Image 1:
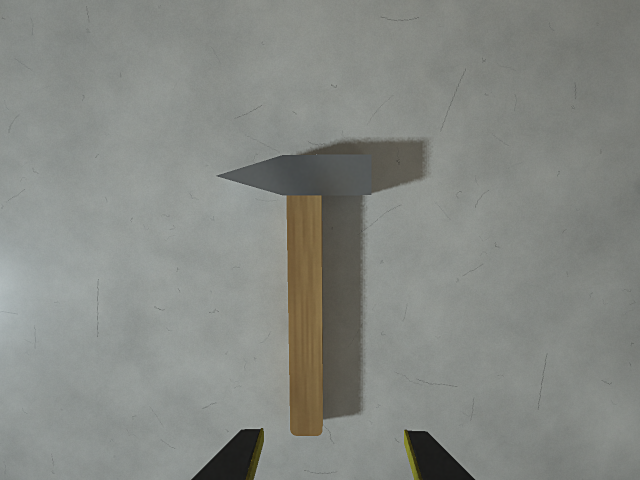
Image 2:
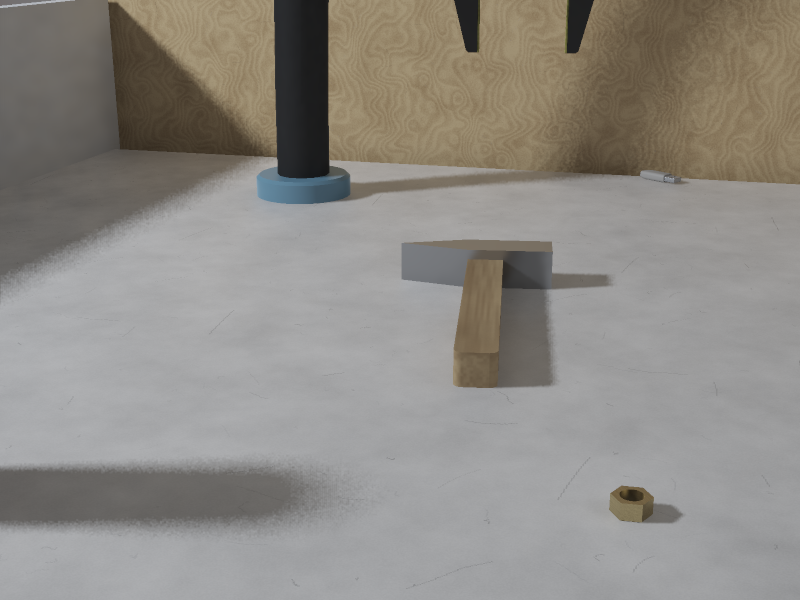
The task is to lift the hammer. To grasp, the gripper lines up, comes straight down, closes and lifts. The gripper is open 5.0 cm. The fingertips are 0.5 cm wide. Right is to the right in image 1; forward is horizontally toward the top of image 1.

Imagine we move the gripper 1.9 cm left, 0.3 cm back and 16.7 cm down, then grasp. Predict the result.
It swings in the fingers, since they grip too far from its center of mass.
